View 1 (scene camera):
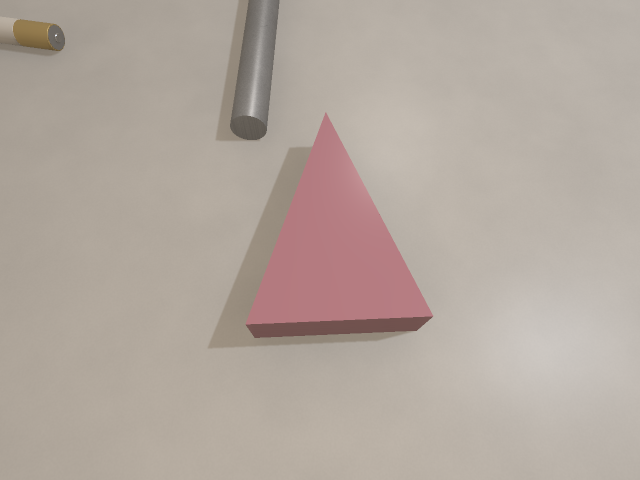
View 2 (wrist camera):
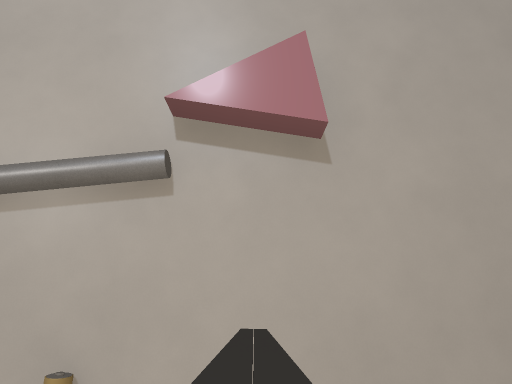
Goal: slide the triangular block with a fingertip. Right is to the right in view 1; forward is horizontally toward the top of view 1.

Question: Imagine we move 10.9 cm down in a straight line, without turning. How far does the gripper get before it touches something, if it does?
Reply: About 9.7 cm
